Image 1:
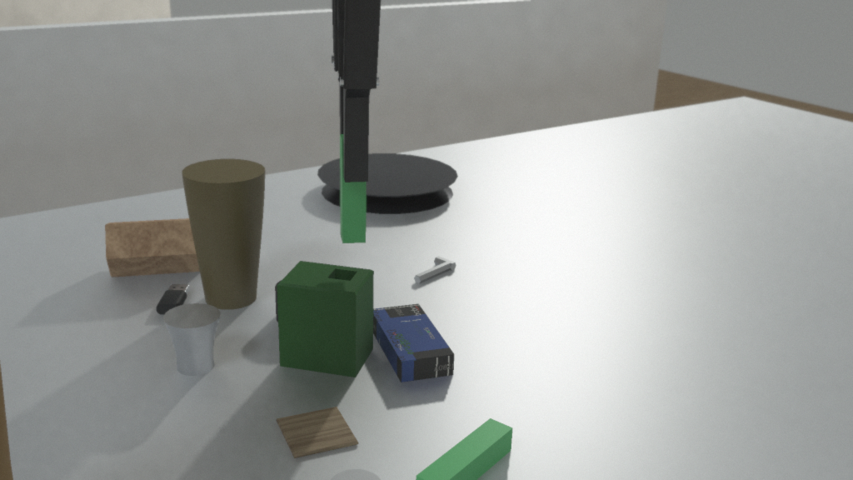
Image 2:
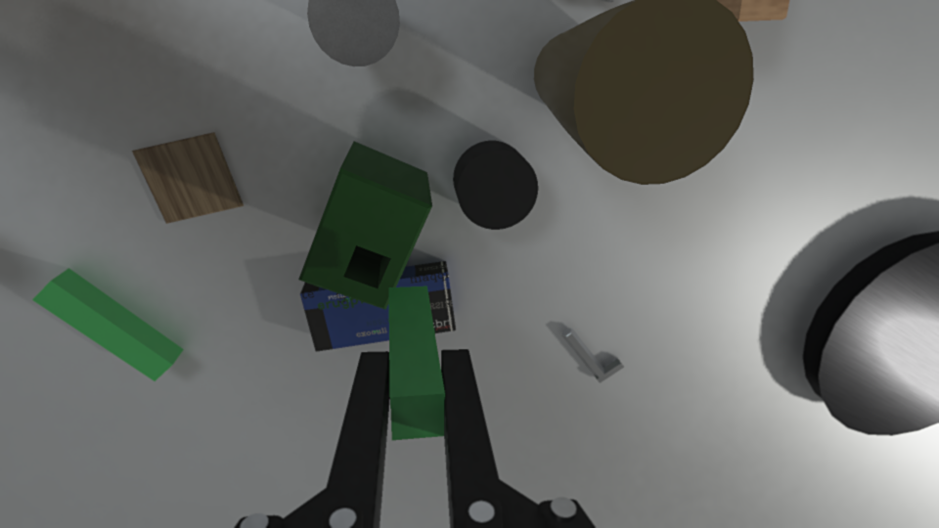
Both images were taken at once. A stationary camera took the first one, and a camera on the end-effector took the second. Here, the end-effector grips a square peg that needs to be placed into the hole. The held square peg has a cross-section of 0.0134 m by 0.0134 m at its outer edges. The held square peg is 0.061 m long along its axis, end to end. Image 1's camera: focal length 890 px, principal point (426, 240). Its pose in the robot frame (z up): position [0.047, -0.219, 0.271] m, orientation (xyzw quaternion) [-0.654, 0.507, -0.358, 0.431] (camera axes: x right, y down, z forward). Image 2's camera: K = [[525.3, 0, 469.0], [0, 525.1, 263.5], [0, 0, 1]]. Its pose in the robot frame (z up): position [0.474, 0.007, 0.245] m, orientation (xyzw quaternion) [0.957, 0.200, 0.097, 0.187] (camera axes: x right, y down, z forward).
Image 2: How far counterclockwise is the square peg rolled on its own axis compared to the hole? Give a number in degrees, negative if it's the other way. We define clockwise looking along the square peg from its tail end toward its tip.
24
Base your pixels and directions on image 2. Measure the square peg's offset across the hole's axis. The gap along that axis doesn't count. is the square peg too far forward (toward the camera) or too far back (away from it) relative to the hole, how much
too far back, 6.0 mm
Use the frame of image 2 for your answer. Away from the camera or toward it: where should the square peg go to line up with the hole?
Toward it
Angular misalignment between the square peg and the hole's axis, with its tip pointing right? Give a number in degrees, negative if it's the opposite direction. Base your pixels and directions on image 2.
-2
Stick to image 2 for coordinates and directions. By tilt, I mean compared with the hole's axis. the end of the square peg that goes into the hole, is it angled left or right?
left
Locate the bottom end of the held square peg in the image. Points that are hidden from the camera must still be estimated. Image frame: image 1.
(353, 239)
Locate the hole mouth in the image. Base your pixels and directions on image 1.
(342, 274)
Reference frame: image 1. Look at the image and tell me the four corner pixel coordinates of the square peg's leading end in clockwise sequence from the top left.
(340, 235), (363, 234), (365, 242), (342, 243)
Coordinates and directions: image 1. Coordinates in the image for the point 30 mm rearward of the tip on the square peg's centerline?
(352, 189)
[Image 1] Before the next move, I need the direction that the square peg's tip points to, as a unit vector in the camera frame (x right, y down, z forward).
[-0.03, 0.94, 0.34]
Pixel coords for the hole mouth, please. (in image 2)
(367, 267)
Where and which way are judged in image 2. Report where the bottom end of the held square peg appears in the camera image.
(408, 303)
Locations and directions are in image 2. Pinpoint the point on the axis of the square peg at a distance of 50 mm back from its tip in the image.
(415, 390)
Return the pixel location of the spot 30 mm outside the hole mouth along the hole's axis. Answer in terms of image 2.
(360, 305)
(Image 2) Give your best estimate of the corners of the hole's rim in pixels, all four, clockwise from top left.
(356, 245), (391, 258), (377, 288), (343, 276)
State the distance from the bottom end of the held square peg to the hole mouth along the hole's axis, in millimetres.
15.6 mm
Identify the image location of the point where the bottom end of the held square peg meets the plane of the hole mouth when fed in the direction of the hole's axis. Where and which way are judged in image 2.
(408, 284)
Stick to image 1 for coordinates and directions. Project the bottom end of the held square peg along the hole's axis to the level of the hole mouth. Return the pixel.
(353, 263)
